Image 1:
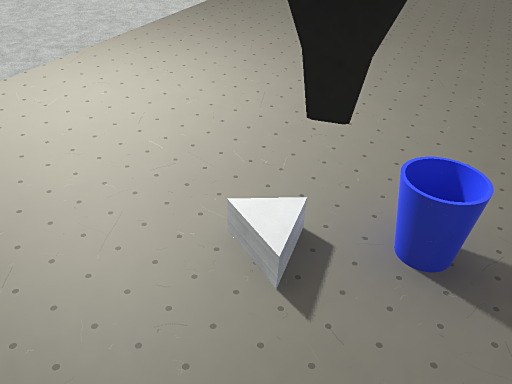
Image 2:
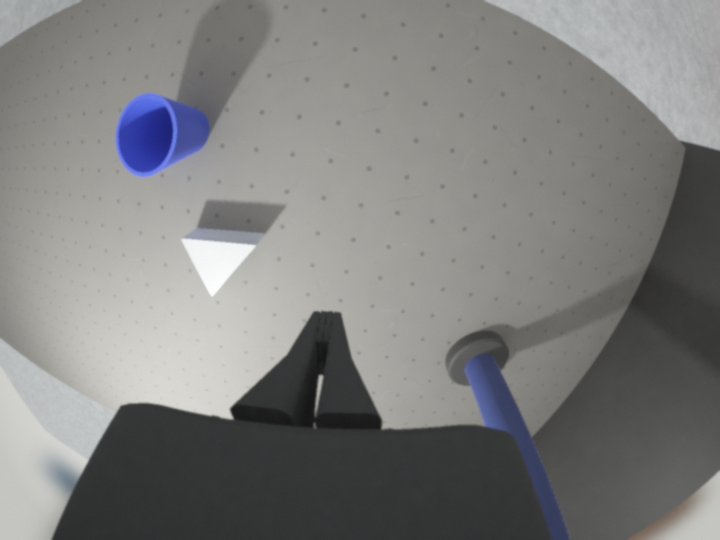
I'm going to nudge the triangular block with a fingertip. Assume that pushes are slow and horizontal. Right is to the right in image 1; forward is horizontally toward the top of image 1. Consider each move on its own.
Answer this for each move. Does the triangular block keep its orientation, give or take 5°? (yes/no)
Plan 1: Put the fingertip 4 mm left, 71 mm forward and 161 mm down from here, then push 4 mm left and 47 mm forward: yes
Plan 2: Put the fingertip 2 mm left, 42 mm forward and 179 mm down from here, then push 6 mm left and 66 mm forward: yes
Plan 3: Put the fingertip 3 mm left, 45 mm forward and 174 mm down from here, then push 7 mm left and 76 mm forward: yes
